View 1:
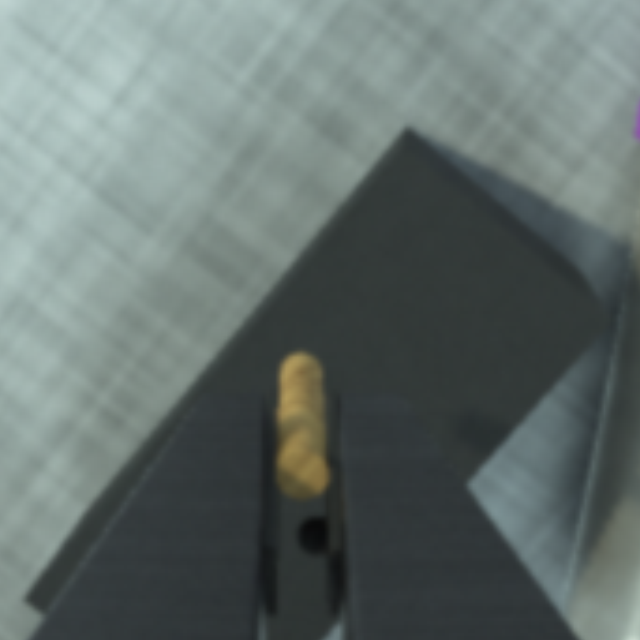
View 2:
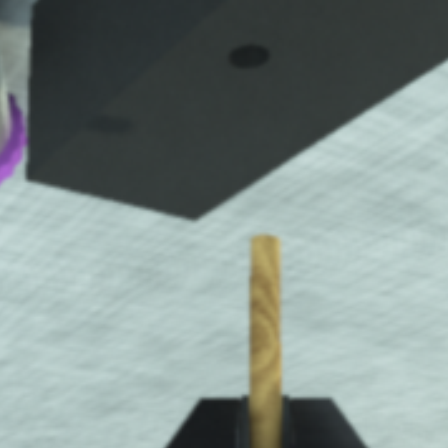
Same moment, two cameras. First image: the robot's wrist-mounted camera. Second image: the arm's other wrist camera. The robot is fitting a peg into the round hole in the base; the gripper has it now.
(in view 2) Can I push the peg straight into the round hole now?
Not yet. Tilt the peg's rear end 5.1 degrees to the right, pivoting on its leading end. Move the peg 28.6 mm toward the viewer. Then guide it straight in.
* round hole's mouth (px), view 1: [318, 536]
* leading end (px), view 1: [301, 373]
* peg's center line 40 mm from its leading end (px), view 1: [301, 466]
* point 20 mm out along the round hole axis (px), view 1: [306, 589]
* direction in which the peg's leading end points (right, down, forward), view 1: [-0.01, -0.11, 0.99]
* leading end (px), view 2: [265, 240]
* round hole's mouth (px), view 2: [248, 57]
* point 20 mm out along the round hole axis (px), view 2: [261, 176]
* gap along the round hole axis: 17.3 mm
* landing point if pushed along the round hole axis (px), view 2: [255, 149]
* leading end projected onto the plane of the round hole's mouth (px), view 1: [312, 343]
